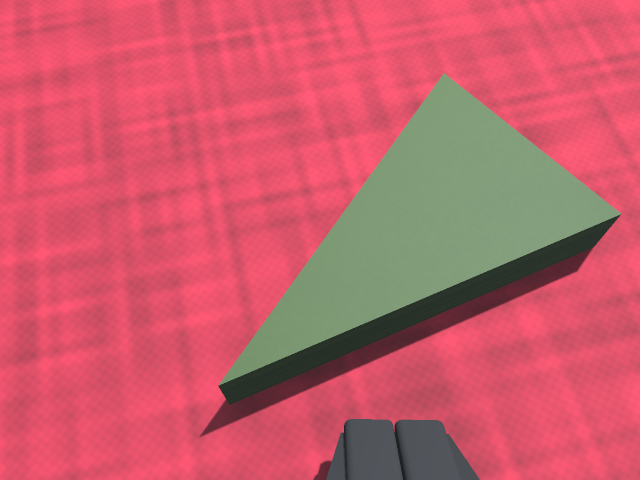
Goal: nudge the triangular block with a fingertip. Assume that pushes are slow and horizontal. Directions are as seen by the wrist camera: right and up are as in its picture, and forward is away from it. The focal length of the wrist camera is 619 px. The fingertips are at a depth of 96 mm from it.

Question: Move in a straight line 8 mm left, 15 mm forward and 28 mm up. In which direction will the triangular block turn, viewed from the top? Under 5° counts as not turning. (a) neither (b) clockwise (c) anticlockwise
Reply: b

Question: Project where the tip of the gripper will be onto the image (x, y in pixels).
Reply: [335, 267]

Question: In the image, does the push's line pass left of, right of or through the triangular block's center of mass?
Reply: Left of it
